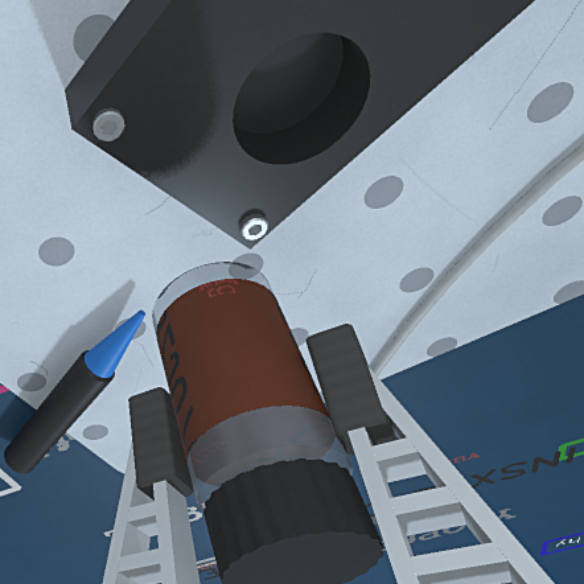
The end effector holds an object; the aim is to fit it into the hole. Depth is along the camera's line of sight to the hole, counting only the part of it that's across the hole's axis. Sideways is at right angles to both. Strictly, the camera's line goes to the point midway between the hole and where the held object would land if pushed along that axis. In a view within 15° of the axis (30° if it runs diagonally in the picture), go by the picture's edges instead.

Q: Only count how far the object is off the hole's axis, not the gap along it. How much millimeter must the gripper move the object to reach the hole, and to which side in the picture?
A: 34 mm to the right
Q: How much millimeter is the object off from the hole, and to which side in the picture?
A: 34 mm to the left
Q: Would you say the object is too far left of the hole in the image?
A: Yes
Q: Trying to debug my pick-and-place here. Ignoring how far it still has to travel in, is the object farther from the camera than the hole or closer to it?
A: Farther
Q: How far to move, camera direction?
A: 16 mm toward the camera.
